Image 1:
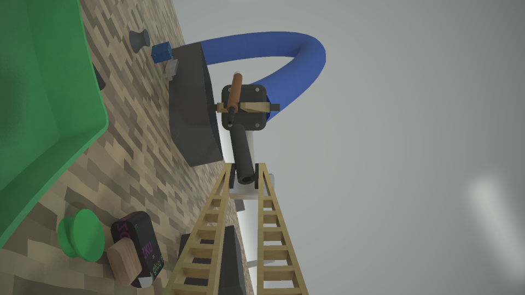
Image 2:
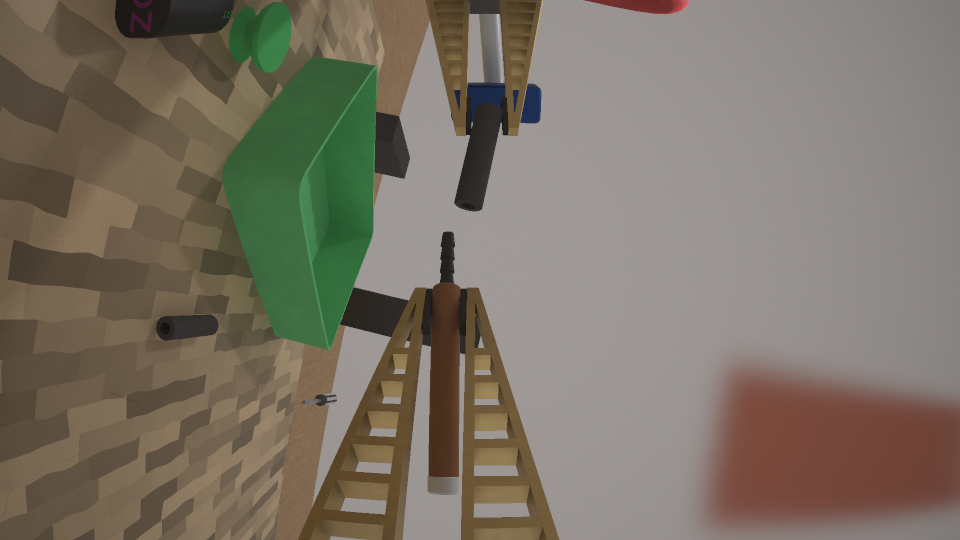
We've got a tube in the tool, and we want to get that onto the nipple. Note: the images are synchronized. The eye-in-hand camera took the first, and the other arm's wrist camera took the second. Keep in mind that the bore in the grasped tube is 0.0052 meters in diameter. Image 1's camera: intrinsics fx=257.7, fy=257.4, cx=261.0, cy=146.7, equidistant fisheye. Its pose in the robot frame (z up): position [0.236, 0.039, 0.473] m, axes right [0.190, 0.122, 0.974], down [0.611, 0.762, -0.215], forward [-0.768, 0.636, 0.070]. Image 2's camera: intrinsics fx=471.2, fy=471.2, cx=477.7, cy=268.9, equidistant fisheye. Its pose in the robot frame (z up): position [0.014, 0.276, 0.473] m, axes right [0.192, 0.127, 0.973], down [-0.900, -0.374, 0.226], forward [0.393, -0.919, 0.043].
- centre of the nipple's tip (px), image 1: [229, 122]
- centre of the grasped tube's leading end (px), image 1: [237, 129]
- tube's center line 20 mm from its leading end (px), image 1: [241, 152]
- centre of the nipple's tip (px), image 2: [448, 233]
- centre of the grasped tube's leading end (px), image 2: [468, 206]
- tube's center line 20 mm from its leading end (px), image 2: [479, 155]
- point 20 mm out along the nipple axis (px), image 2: [449, 182]
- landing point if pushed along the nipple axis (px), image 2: [467, 237]
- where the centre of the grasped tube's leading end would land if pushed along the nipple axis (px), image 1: [238, 118]
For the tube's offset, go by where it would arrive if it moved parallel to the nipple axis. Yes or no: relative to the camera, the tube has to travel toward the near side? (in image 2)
Yes
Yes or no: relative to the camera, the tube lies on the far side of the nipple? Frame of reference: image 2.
Yes
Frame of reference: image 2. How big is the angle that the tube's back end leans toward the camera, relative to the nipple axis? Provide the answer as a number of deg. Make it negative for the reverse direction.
10
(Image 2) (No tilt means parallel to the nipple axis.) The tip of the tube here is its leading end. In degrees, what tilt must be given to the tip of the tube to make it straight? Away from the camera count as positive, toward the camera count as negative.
-10°
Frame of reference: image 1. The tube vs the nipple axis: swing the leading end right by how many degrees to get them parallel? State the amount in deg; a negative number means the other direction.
13
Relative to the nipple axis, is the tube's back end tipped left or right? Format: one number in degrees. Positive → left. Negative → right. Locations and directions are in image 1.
-13
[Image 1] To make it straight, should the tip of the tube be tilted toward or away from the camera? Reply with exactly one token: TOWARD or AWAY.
AWAY
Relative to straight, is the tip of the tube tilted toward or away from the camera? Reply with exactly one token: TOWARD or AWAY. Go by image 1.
TOWARD
